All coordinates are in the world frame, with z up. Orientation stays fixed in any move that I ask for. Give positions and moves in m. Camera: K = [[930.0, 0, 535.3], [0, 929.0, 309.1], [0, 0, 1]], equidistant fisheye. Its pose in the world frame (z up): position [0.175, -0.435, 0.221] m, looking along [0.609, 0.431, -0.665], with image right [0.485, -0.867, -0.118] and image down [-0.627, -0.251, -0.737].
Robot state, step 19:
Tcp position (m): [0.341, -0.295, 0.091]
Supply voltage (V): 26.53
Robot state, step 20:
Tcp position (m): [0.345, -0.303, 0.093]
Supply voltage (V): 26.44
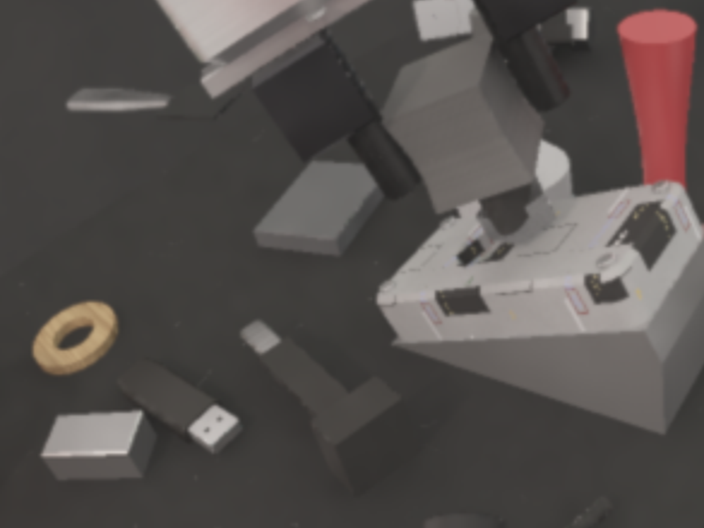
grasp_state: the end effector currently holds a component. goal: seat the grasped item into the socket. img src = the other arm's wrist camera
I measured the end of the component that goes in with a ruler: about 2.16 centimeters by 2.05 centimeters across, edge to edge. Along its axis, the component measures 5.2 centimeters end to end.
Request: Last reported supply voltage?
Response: 26.44 V
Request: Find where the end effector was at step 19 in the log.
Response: [0.341, -0.295, 0.091]
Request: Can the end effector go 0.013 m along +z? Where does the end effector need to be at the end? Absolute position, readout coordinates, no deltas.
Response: [0.345, -0.303, 0.106]
